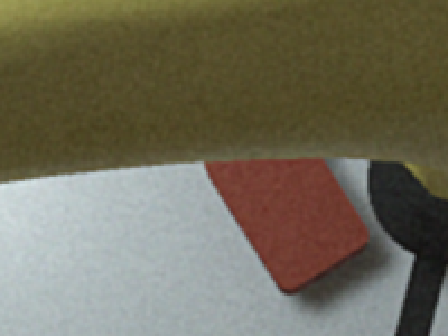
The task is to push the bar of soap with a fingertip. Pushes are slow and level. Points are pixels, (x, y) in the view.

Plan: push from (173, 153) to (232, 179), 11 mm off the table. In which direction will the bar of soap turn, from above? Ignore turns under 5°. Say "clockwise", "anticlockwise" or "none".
none
